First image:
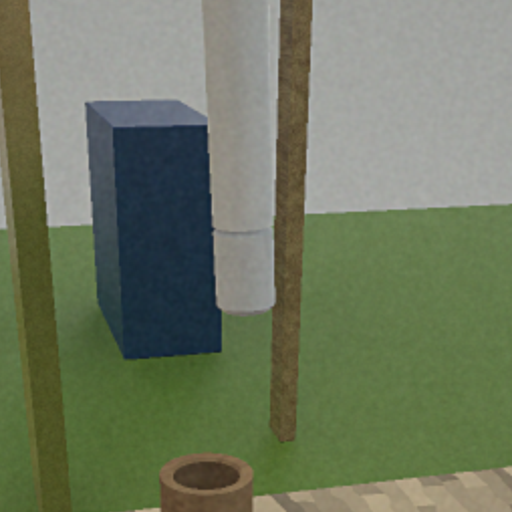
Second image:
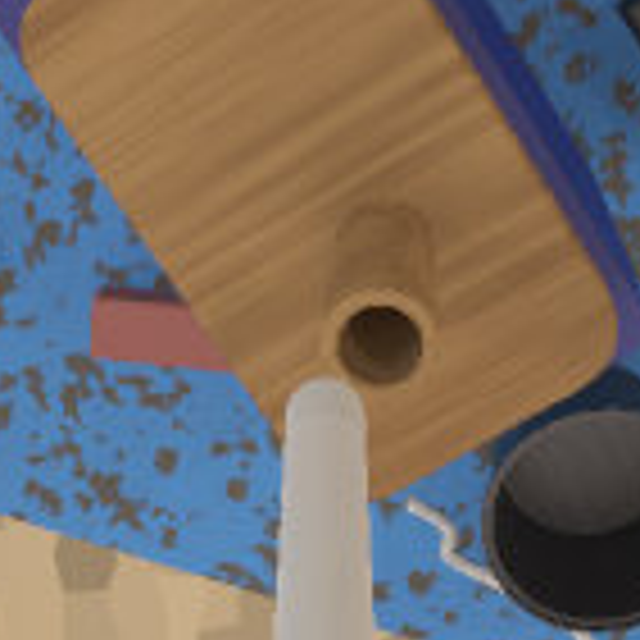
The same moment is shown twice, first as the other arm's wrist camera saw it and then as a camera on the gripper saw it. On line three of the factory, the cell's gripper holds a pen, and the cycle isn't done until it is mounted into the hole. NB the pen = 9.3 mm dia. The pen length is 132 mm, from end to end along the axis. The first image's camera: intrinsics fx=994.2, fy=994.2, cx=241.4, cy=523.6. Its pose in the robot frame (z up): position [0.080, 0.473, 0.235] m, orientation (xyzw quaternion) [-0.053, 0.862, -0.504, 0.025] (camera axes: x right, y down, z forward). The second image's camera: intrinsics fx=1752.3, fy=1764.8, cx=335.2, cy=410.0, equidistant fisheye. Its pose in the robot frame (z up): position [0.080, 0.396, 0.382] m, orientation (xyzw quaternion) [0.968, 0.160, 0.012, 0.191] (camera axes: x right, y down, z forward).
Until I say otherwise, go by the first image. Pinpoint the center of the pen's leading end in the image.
[246, 309]
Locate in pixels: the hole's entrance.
[206, 473]
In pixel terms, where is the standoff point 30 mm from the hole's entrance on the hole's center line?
[205, 305]
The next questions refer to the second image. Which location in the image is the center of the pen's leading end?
[325, 410]
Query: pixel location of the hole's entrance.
[380, 347]
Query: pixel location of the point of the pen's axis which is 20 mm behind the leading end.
[325, 483]
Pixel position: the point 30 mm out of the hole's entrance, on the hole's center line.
[376, 432]
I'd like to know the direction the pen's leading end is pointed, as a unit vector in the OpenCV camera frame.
[0.00, -0.40, 0.92]
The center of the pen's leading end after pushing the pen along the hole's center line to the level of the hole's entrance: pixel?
[335, 327]
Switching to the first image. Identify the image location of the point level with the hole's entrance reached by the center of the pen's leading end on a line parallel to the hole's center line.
[244, 476]
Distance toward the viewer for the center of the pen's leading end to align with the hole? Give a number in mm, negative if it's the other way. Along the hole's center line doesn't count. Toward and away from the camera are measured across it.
-1
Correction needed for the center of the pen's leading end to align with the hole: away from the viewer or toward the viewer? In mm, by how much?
Away, 1 mm
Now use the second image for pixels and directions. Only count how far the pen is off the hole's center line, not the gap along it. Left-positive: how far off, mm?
6 mm
